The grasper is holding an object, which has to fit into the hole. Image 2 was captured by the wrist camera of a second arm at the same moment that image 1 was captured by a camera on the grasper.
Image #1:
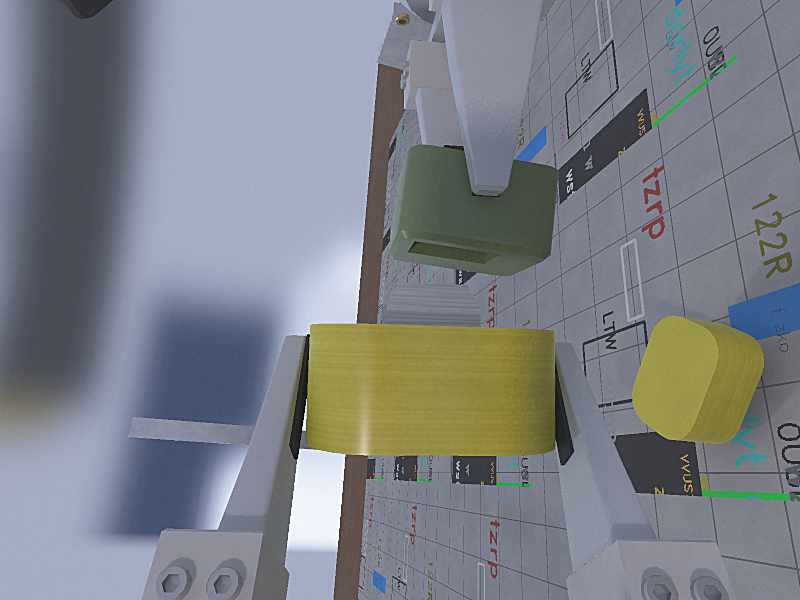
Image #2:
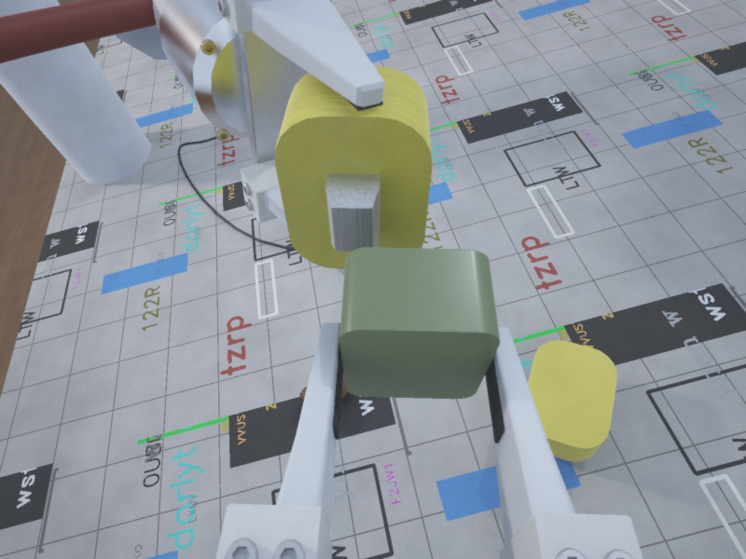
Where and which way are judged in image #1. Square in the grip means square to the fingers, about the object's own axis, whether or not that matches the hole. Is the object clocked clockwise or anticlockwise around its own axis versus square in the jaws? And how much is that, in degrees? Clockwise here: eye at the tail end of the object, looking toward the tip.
6 deg clockwise
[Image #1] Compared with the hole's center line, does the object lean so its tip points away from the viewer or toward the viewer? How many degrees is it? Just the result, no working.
1 deg toward
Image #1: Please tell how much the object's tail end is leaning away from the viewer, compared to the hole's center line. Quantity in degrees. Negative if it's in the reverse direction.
+1
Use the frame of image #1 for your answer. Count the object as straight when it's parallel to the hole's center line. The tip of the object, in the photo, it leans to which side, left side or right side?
left
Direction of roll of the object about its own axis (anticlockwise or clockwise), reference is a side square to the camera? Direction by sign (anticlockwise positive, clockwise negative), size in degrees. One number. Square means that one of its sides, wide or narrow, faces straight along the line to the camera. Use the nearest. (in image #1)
-10
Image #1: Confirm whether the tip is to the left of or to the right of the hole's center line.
Left
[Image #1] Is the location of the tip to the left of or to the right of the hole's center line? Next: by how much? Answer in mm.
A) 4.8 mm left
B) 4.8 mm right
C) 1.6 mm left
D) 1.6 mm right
A
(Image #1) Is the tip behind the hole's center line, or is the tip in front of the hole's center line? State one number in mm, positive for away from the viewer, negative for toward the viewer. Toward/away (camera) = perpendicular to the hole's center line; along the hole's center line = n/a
-12.7
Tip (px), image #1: [429, 286]
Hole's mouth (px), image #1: [451, 253]
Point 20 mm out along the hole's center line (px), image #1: [443, 323]
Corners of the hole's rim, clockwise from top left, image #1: [414, 241], [500, 254], [484, 264], [407, 252]
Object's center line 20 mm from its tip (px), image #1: [427, 365]
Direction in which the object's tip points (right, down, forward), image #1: [0.03, -0.99, 0.10]
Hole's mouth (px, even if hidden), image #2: [393, 280]
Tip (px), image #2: [352, 230]
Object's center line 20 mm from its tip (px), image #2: [356, 185]
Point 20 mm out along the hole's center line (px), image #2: [393, 225]
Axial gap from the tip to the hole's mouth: 12.0 mm
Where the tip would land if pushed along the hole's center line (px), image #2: [350, 265]
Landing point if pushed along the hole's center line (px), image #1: [435, 240]
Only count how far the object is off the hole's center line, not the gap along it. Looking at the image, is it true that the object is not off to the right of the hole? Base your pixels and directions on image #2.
Yes
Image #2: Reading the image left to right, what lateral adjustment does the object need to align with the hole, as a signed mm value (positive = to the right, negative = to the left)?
+11.9 mm
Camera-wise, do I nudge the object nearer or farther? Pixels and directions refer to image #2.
farther
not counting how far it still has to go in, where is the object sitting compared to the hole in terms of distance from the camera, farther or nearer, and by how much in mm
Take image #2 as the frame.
nearer, 6.6 mm
